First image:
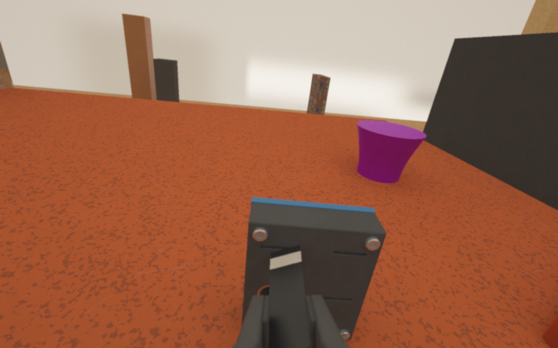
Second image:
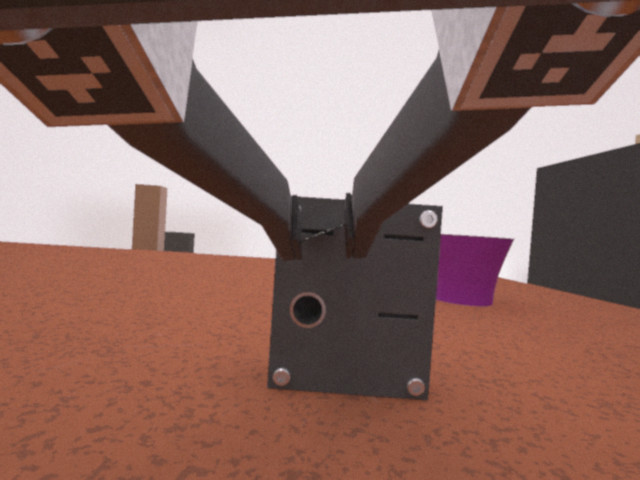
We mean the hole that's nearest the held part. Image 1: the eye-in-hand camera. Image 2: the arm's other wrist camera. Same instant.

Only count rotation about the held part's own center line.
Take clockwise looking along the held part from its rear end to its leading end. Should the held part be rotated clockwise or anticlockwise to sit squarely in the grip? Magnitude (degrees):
clockwise, 19.1°
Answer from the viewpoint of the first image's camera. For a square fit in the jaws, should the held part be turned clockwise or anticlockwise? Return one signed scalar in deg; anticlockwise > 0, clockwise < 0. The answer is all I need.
-19.1
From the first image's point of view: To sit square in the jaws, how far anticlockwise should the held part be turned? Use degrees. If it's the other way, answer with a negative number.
-19.1
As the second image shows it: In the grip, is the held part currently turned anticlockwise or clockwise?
anticlockwise
